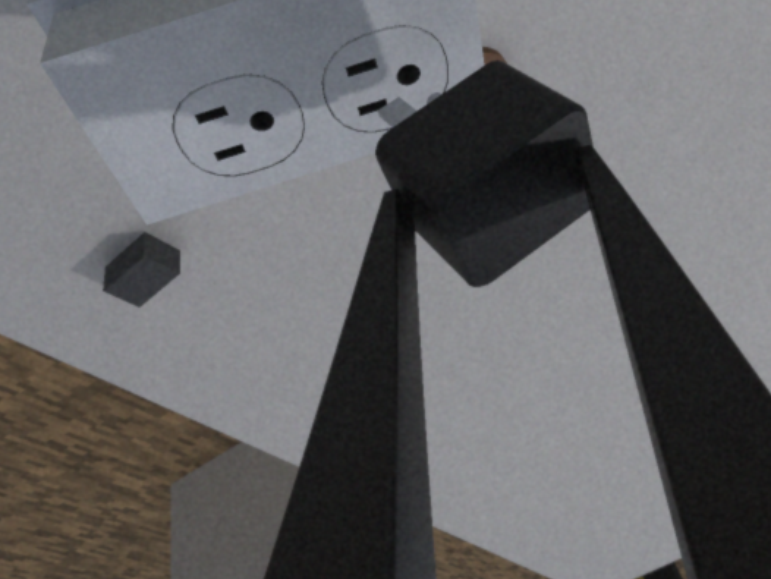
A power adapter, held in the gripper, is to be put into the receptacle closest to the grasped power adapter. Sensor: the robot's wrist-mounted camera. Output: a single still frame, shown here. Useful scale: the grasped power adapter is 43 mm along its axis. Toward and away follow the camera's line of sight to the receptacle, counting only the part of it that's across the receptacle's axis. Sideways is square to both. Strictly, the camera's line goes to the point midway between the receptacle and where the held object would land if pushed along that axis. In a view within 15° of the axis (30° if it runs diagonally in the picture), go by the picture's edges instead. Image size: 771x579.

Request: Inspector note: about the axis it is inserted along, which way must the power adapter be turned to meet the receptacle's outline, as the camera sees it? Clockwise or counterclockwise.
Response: clockwise
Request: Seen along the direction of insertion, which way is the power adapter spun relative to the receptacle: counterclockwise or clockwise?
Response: It's spun counterclockwise.
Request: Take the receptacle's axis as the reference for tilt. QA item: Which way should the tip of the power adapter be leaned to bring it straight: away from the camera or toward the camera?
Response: The tip should be leaned 2° toward the camera.
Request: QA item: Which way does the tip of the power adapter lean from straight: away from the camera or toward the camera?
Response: The tip leans 2° away from the camera.
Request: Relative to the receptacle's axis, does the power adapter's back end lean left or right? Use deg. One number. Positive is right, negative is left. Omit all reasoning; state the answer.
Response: +18
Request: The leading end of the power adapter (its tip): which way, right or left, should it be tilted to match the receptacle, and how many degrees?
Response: Right, 18°
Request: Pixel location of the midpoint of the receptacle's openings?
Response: (386, 81)
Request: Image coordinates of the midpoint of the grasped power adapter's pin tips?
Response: (414, 114)
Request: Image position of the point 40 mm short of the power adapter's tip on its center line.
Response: (517, 194)
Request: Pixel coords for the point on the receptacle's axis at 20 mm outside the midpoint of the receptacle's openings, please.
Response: (405, 127)
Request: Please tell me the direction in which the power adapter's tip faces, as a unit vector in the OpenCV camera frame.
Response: [-0.46, -0.48, 0.75]
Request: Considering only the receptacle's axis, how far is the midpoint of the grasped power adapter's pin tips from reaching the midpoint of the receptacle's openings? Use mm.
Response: 15.1 mm
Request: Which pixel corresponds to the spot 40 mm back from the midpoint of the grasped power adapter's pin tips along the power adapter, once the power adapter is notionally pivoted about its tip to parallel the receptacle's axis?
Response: (464, 229)
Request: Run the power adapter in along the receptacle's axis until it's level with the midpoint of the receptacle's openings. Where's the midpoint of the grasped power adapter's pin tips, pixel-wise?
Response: (399, 80)
